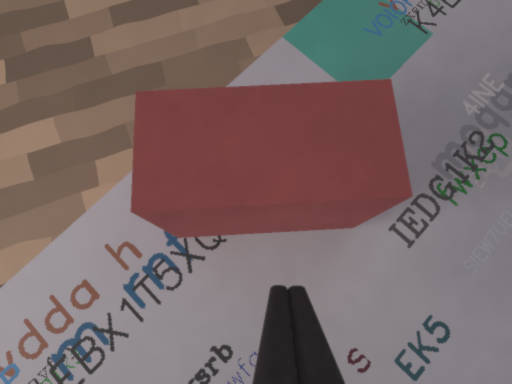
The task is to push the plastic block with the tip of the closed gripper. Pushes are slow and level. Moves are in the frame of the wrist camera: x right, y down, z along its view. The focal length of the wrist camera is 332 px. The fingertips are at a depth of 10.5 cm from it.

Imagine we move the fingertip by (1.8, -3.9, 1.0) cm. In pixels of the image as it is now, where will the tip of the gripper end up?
(335, 181)

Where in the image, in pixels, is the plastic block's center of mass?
(265, 172)

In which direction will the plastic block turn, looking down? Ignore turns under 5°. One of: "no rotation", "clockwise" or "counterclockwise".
counterclockwise
